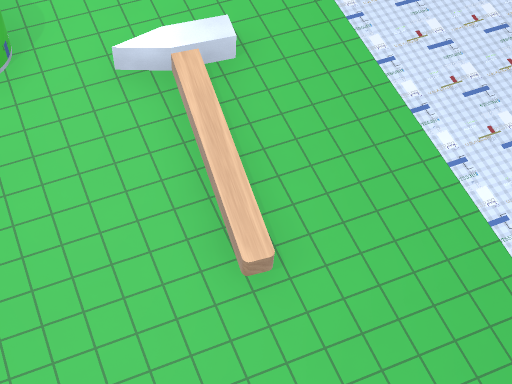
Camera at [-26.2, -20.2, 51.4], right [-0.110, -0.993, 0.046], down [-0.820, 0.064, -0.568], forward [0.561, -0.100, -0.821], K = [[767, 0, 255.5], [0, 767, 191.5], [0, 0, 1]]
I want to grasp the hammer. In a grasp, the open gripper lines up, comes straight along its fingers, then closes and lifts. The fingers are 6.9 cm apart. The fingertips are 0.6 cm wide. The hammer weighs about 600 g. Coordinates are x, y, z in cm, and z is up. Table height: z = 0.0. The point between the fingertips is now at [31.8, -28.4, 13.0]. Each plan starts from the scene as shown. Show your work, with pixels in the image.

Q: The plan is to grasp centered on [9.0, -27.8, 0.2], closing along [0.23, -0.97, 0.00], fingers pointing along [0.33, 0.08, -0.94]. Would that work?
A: Open fingertips: [232, 199] and [311, 177]
Their height above the table: 0.2 cm
Way in: a finger hits the hammer at [231, 196].
Answer: No.

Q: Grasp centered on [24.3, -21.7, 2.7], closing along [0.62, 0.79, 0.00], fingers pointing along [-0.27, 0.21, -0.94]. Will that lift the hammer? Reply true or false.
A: Open fingertips: [154, 21] and [217, 52]
Their height above the table: 2.7 cm
Way in: clear.
The fingers overlap it by 0.3 cm from their tips.
They meet a corner or a slope.
That's too steep for friction to hold.
Answer: false
